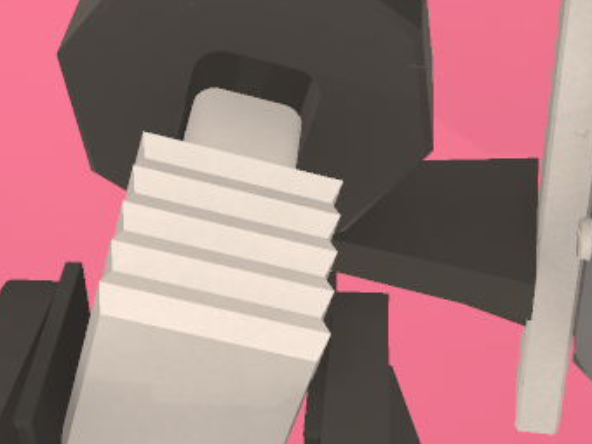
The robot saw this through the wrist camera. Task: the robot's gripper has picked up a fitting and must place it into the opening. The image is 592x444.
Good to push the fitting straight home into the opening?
Yes. It's lined up and straight, so guide it straight in.
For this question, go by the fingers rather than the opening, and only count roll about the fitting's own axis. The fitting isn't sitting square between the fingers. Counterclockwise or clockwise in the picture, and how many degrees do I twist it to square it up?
Counterclockwise, 15°
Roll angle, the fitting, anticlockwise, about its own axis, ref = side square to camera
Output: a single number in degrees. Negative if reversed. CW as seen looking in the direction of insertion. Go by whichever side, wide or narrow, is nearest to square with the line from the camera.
-5
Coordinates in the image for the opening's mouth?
x=241, y=134
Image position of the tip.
x=233, y=158
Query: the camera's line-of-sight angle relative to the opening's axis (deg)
39
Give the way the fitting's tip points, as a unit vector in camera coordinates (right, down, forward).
[0.01, -0.57, 0.82]
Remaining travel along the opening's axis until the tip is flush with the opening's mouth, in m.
0.0051 m
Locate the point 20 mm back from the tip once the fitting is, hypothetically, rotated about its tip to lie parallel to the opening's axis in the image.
x=207, y=292
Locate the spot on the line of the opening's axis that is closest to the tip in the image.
x=235, y=163
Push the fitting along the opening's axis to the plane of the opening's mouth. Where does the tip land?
x=239, y=129
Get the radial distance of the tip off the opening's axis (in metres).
0.0007
